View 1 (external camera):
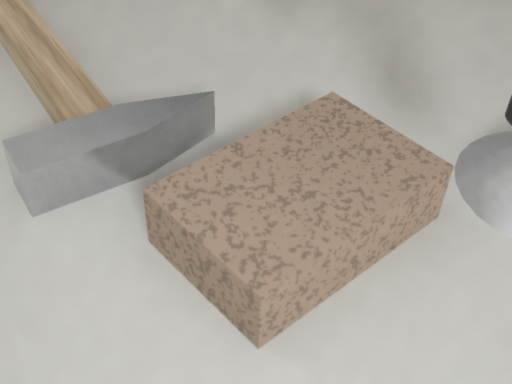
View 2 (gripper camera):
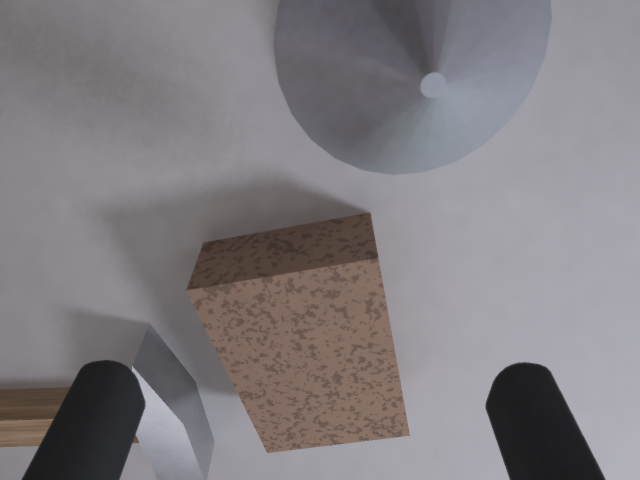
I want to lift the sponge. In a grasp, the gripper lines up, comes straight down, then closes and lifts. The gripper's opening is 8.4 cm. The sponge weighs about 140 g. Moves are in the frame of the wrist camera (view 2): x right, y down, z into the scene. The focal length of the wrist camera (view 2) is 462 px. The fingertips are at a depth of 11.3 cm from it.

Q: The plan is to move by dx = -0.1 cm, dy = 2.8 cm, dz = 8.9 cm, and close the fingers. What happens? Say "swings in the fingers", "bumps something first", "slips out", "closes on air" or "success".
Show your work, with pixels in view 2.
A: Open fingertips: (218, 385) and (410, 386)
Their height above the table: 1.4 cm
Way in: clear.
The fingers overlap it by 1.3 cm from their tips.
Width at the pads: 6.6 cm
Once gripped, the pads press on it about 10° from head-on.
Weight: about 140 g
Center of mass: (313, 345), 2.6 cm horizontally from the middle of where it's gripped
The pads can hold that.
Answer: success

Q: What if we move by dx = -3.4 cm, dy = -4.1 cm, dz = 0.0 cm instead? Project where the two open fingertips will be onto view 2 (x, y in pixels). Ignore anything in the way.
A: (4, 215) and (347, 218)
